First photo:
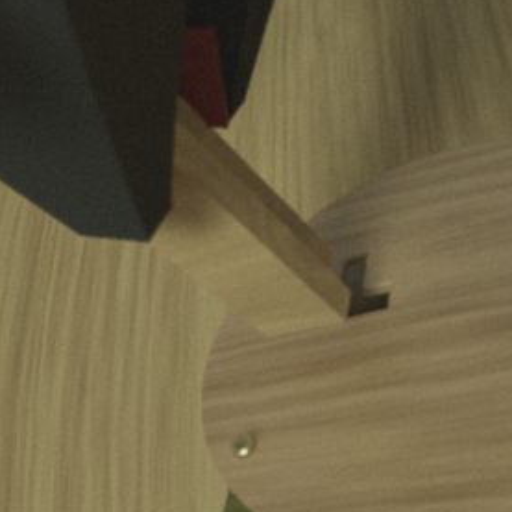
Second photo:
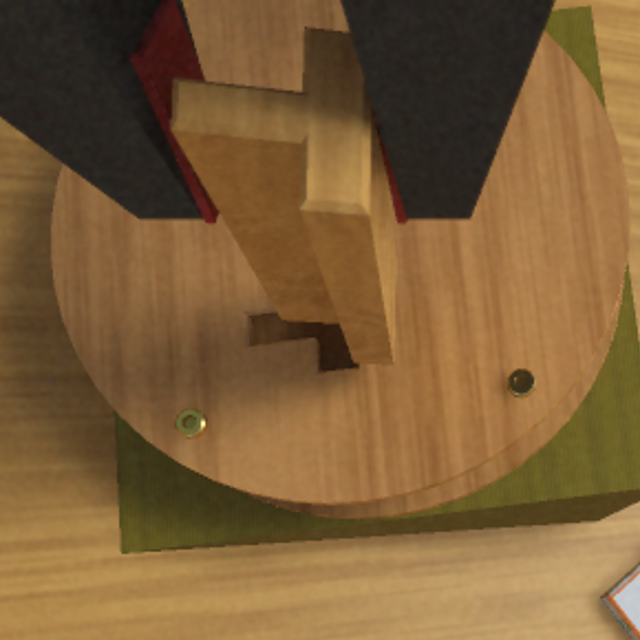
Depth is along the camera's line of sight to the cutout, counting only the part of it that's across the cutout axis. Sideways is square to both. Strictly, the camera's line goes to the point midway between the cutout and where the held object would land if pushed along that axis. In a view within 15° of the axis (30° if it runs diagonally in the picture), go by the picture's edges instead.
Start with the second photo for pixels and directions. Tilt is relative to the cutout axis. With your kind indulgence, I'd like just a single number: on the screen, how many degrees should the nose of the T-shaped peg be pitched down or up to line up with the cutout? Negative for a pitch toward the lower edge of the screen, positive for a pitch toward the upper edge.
-5°

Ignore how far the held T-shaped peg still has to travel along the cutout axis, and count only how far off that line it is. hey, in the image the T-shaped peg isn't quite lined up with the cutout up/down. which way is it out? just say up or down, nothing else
down

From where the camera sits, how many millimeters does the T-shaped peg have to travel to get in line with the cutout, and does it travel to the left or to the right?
10.6 mm, to the left

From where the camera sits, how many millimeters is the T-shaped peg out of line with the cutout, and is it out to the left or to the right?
10.6 mm, to the right

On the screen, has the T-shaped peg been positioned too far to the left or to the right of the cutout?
It has been positioned too far to the right.

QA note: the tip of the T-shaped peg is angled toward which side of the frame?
Left

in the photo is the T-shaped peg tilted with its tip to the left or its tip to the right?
left

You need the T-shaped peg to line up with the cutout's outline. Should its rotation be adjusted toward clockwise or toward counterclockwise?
It should be adjusted toward counterclockwise.
